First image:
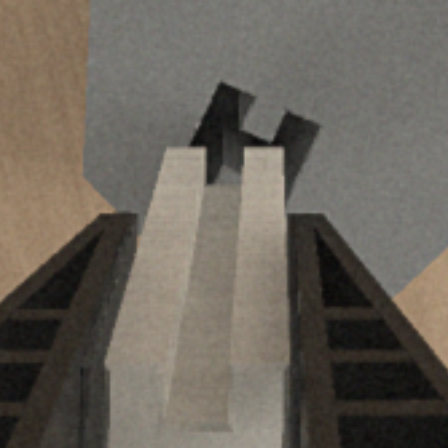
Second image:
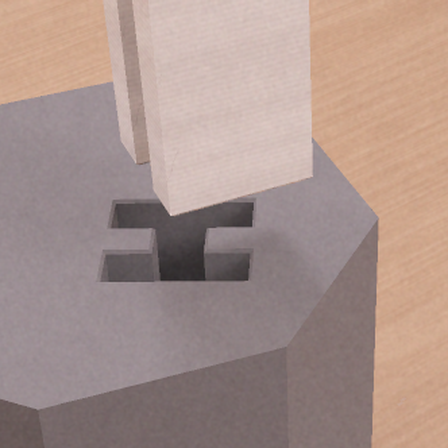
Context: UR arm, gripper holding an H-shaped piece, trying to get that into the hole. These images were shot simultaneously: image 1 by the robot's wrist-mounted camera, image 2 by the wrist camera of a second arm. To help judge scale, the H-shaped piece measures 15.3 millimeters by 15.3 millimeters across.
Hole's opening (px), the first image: (246, 154)
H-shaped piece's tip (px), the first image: (224, 203)
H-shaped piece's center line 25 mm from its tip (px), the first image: (216, 272)
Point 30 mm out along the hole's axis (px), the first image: (251, 232)
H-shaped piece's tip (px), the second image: (214, 162)
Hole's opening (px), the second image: (179, 238)
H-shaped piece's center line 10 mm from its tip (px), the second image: (208, 75)
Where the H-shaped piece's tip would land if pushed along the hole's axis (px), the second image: (219, 245)
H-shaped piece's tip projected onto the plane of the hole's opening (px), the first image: (224, 179)

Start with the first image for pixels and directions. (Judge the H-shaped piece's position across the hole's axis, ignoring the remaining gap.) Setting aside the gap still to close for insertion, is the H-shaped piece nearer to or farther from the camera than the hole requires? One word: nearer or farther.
farther

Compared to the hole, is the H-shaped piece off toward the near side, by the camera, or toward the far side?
Toward the far side, 3.4 mm.

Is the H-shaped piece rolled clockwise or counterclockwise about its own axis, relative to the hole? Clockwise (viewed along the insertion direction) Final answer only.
Counterclockwise

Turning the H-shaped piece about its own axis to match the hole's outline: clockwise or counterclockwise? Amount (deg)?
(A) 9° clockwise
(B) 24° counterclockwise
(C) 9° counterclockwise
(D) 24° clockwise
D

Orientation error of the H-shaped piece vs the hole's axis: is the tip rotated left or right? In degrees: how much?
2° right

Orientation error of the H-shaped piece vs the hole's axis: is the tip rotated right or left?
Right

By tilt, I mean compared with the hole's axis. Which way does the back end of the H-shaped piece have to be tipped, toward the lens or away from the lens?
Away from the lens

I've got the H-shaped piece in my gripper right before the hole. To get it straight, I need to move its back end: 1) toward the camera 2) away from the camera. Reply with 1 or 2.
2
